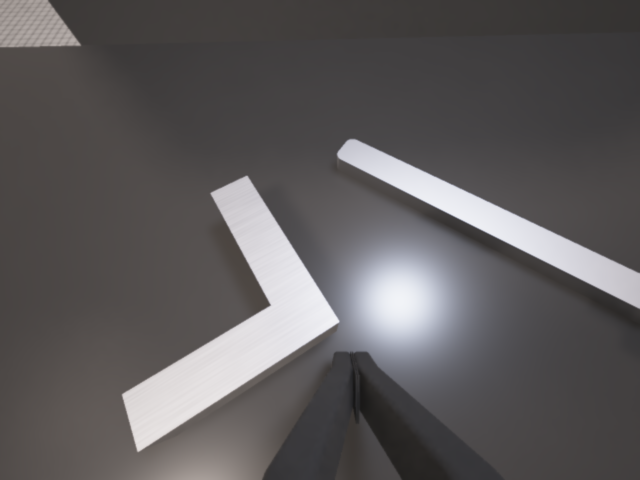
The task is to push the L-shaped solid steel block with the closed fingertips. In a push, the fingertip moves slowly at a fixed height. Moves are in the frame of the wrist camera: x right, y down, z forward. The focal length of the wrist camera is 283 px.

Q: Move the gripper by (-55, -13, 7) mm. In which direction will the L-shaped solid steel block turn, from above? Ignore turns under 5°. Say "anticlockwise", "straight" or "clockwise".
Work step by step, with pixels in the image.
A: The push goes from (351, 371) to (249, 342).
In the image, it goes mostly left.
The center of mass is at (254, 303).
The push's line passes below the center of mass.
Pushing left, below the center of mass, turns it clockwise.
Answer: clockwise
